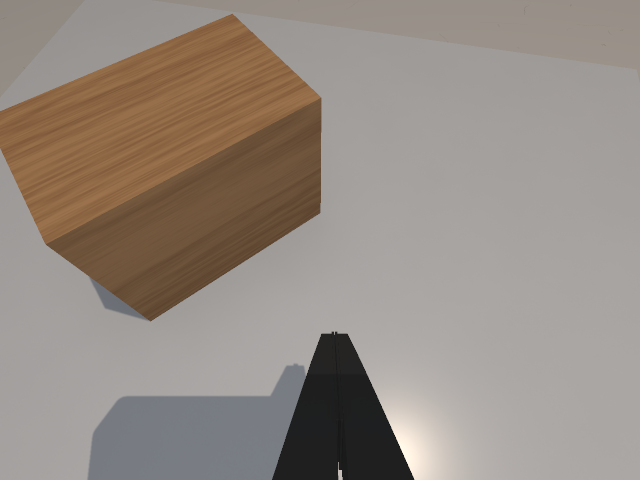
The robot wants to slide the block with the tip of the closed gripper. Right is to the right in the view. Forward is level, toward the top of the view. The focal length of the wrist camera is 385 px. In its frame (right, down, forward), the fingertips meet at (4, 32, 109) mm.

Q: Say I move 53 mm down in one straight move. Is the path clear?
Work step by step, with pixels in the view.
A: Path of the gripper's tip: (333, 352) to (329, 380)
Height above the table: 64 mm to 11 mm
Nothing is in the way.
Answer: Yes
